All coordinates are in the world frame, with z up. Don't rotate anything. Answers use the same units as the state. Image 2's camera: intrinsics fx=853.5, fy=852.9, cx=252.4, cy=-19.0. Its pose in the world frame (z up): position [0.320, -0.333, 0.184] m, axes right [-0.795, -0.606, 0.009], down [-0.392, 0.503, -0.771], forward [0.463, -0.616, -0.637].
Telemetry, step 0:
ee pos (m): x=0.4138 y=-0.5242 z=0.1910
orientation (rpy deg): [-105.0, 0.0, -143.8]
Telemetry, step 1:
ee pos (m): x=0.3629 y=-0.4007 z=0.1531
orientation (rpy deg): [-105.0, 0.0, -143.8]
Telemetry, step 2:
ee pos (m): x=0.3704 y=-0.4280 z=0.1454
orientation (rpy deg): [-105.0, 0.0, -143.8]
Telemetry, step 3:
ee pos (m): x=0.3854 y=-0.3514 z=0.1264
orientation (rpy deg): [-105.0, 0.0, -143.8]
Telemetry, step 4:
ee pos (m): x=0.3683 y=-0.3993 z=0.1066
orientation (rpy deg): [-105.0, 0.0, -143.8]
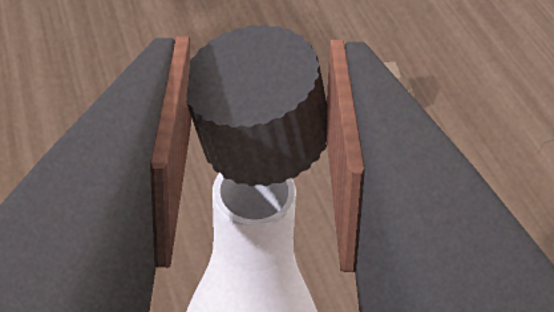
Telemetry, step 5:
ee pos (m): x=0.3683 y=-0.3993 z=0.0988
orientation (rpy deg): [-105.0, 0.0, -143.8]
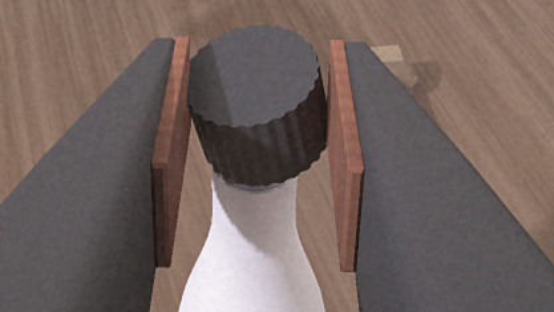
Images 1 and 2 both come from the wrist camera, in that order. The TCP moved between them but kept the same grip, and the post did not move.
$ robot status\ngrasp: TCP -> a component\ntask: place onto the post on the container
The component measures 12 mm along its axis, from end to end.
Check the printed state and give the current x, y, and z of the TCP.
x=0.3683 y=-0.3993 z=0.0988
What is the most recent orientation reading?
[-105.0, 0.0, -143.8]
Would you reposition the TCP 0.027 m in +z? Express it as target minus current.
x=0.0000 y=0.0000 z=0.0270
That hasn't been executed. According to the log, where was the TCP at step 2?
x=0.3704 y=-0.4280 z=0.1454
